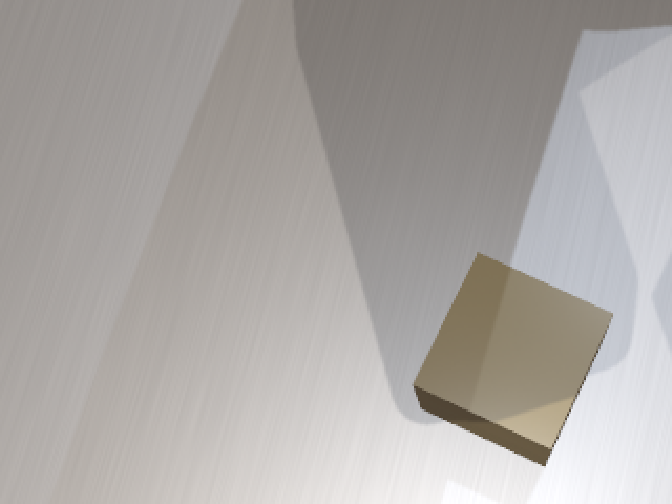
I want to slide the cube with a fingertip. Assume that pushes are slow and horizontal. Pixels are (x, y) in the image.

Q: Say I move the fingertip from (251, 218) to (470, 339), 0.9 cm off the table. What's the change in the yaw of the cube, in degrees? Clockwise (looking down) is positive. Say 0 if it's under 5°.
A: 0
